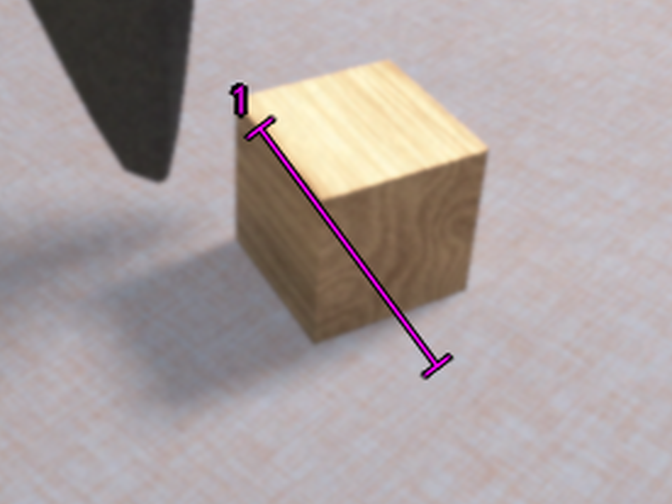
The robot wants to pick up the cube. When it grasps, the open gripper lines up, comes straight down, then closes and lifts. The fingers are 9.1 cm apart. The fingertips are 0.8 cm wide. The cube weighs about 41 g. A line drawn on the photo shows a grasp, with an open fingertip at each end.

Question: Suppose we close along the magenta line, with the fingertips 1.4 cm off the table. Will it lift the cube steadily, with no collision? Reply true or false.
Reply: true
